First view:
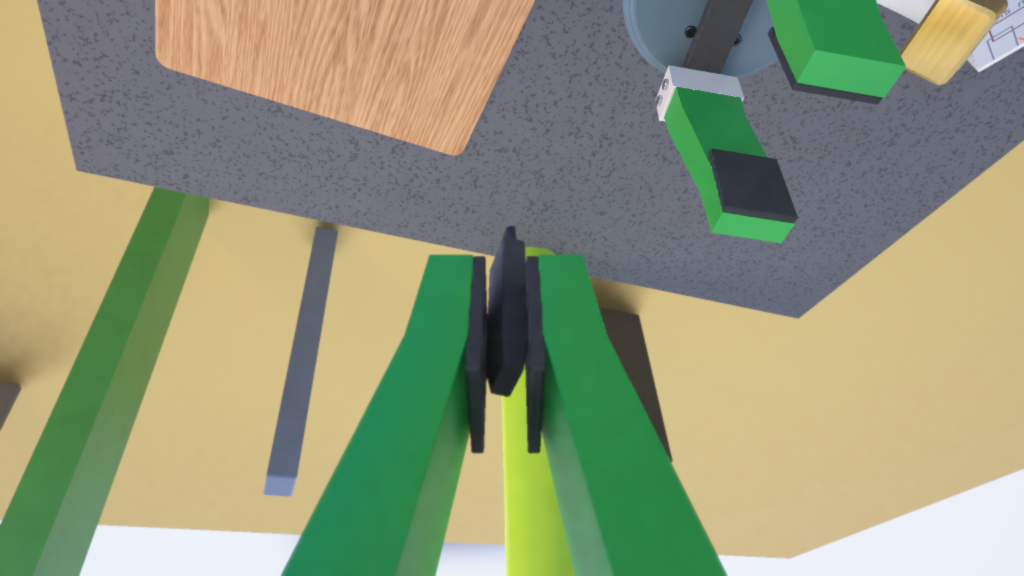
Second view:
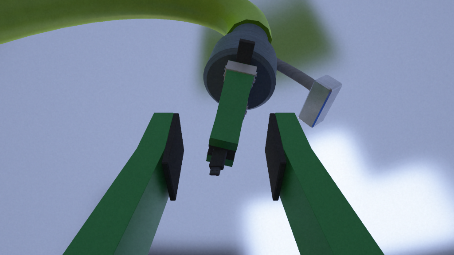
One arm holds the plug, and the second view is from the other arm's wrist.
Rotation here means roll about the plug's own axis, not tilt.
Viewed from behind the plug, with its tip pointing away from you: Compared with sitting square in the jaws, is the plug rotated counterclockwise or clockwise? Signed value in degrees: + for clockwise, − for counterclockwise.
+18.8
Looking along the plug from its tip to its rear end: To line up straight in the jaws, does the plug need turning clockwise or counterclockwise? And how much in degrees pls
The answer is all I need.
Clockwise, 18.8°
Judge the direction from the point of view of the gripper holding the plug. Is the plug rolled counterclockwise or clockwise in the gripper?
Clockwise
